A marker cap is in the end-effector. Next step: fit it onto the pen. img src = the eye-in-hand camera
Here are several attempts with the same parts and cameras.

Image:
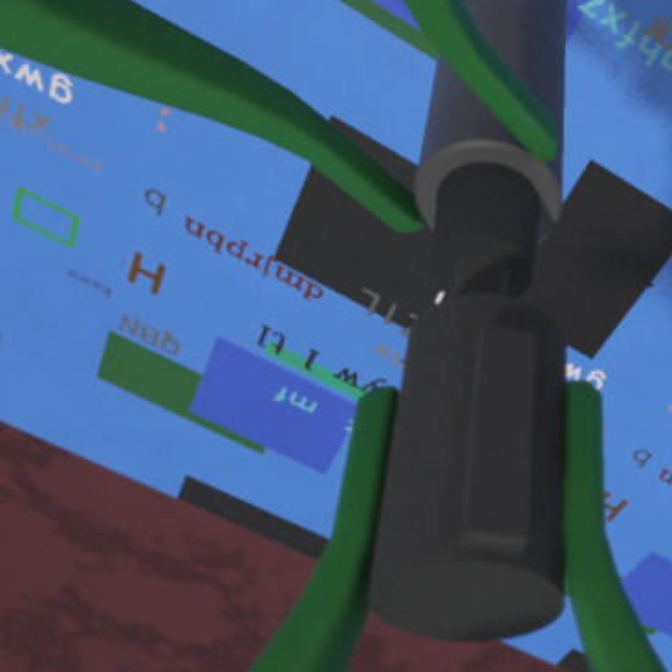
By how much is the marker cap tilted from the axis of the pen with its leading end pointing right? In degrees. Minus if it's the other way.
0

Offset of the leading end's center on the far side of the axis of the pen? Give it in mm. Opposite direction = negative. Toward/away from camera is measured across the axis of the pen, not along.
-3

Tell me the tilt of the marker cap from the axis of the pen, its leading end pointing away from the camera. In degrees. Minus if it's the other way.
0

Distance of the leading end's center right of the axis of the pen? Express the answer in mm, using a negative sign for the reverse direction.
2

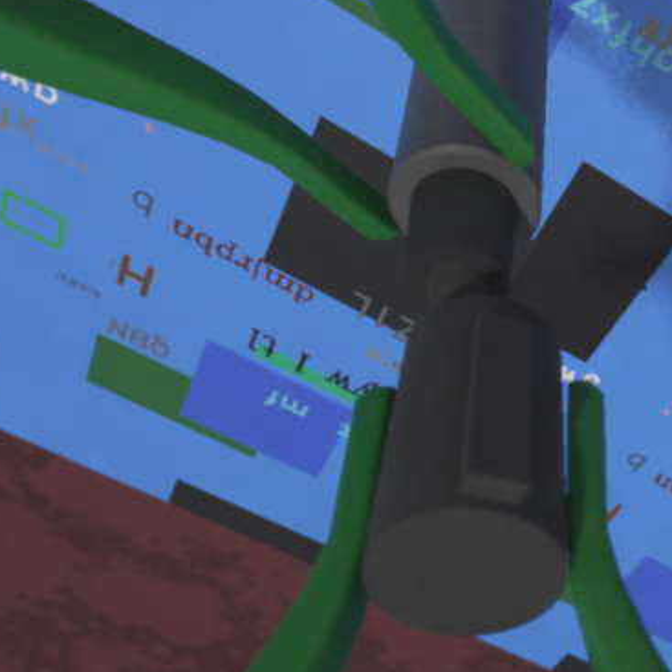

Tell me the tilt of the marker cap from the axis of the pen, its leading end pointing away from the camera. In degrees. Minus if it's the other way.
13

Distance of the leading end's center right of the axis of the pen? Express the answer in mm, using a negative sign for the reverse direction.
4

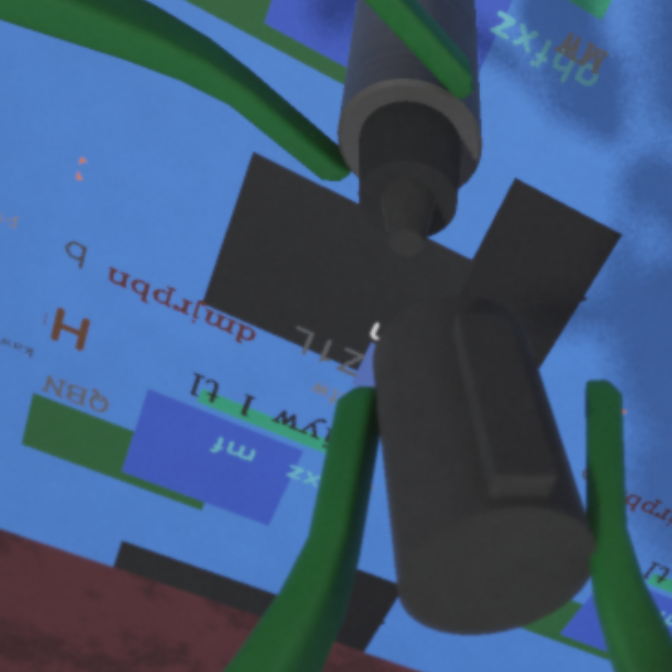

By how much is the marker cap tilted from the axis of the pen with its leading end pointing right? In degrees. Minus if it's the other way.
-7

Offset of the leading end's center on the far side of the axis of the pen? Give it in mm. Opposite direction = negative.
1

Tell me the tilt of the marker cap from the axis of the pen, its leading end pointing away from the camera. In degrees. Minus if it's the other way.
7

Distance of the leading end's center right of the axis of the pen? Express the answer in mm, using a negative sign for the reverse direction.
6
